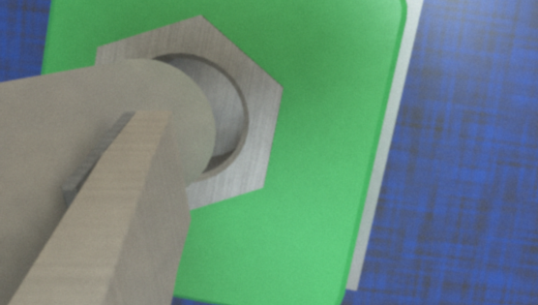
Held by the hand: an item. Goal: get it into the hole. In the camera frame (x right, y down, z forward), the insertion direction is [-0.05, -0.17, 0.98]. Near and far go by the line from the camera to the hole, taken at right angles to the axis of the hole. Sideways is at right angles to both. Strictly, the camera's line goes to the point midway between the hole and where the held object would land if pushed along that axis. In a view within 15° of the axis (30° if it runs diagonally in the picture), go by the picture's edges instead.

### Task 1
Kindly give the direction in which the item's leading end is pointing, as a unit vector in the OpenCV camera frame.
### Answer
[0.00, -0.15, 0.99]
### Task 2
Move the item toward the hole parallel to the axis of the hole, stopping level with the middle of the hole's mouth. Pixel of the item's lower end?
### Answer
(181, 108)
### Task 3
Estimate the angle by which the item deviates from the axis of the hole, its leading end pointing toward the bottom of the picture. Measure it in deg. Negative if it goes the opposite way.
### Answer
3
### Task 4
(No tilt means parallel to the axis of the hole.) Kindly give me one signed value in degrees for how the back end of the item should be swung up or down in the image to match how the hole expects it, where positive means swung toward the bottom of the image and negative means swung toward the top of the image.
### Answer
+3°
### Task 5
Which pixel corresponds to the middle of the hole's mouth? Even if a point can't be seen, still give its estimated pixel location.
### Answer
(182, 119)
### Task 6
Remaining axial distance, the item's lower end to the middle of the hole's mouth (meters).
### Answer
0.034 m
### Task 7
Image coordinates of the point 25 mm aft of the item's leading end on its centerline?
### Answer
(101, 149)
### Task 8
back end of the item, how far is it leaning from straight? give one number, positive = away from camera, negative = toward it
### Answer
+2°
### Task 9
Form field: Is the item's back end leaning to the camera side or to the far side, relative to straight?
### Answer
The back end leans 2° to the far side.
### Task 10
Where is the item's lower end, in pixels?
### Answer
(144, 129)
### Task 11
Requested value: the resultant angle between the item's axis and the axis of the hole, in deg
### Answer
3
